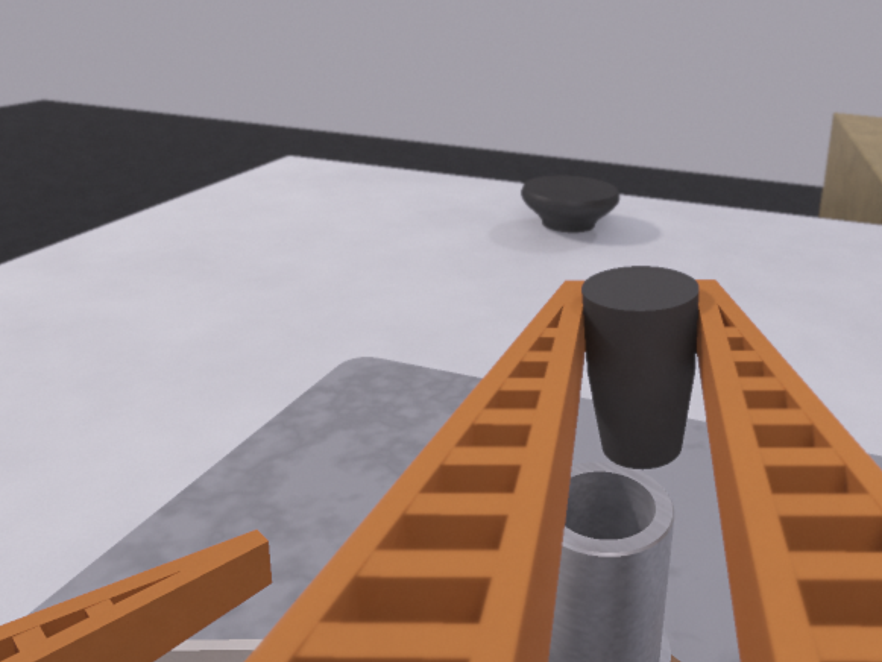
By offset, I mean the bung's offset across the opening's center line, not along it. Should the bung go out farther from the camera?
Yes
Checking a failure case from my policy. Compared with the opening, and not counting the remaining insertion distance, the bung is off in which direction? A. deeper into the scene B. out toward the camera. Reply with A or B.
B
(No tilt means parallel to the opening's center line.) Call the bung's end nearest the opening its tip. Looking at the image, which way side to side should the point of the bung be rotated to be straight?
Left
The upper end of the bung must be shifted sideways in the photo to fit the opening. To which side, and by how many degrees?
Right, 5°
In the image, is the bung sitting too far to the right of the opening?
Yes
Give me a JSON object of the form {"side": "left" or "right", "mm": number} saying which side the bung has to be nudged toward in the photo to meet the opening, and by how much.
{"side": "left", "mm": 5.7}
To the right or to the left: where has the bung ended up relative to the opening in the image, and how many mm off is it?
To the right, 5.7 mm
